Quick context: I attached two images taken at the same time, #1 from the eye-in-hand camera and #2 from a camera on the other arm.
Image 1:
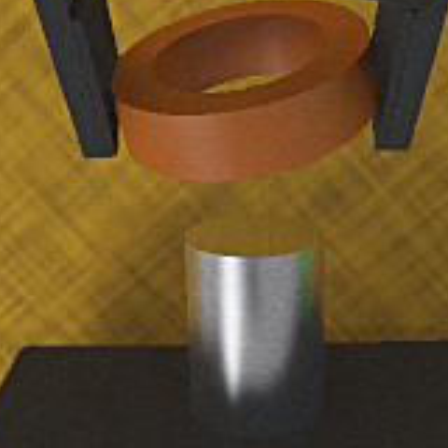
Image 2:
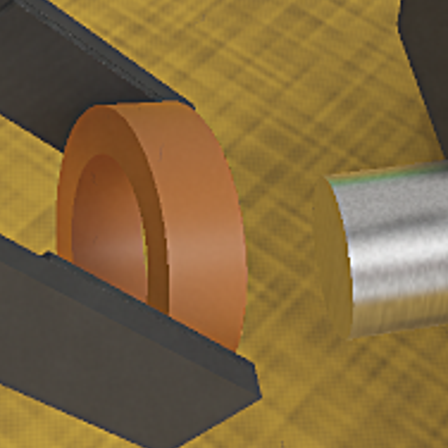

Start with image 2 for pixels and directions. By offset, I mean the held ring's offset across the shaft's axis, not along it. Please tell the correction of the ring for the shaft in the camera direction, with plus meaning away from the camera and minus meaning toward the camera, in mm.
+6.0 mm

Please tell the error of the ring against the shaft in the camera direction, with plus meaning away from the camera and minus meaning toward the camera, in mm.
-6.0 mm

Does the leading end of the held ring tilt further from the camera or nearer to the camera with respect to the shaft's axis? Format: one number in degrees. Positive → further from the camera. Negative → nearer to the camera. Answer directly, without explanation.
18.4

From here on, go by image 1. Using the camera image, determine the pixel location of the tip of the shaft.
[254, 234]

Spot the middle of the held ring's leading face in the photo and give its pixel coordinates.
[251, 113]

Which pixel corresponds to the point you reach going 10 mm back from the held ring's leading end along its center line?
[238, 53]

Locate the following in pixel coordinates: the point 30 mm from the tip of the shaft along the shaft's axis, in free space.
[250, 49]

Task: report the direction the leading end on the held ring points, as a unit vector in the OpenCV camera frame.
[0.19, 0.83, 0.53]

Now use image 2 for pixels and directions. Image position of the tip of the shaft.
[332, 257]

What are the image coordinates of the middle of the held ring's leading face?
[181, 247]

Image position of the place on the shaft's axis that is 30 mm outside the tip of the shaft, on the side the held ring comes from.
[116, 288]

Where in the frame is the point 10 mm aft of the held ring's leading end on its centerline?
[110, 254]

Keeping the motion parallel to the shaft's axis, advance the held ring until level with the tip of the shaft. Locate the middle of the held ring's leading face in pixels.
[336, 225]

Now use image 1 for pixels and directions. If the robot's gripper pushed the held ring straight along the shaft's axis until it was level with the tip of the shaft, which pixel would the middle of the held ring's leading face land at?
[254, 249]

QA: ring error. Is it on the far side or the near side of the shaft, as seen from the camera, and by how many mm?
Near side, 7.3 mm

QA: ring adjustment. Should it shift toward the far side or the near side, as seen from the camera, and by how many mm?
Far side, 7.3 mm
